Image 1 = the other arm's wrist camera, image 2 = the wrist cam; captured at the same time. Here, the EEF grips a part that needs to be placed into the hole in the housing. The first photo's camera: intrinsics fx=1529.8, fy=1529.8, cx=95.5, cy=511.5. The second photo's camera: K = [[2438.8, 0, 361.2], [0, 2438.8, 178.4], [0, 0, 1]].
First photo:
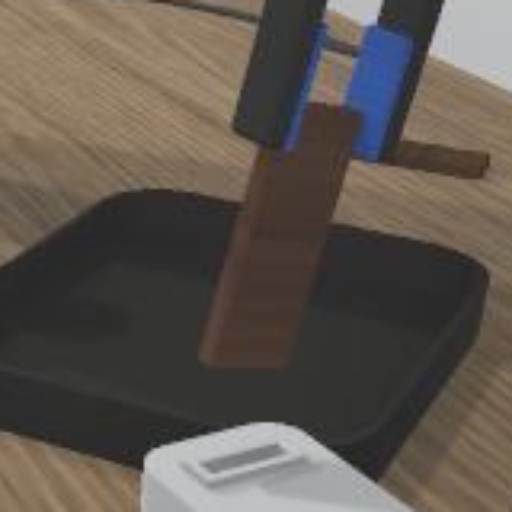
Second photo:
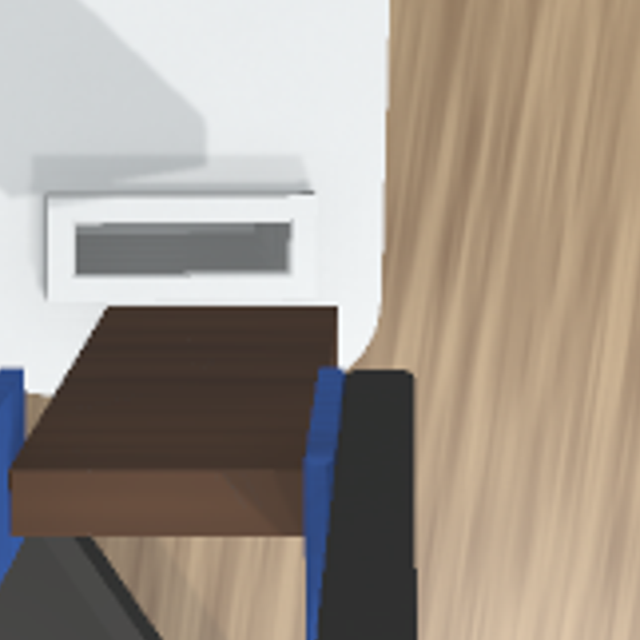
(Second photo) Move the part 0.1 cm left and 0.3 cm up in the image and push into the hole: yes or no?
No. Swing the part's rear end 12.6° right, pivoting on its tip. Then make that move, and push it straight in.
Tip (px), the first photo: (242, 363)
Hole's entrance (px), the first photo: (245, 457)
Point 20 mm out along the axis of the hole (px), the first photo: (255, 370)
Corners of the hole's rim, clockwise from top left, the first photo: (198, 462), (277, 442), (291, 452), (211, 473)
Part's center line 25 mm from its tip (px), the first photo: (277, 245)
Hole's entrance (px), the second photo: (183, 248)
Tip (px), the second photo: (223, 330)
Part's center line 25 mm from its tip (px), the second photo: (198, 400)
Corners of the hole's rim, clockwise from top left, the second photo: (75, 224), (290, 222), (289, 272), (75, 275)
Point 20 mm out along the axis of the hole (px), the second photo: (213, 291)
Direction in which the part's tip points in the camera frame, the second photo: [0.02, -0.15, 0.99]
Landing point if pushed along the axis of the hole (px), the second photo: (192, 283)
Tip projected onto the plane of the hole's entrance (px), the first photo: (232, 451)
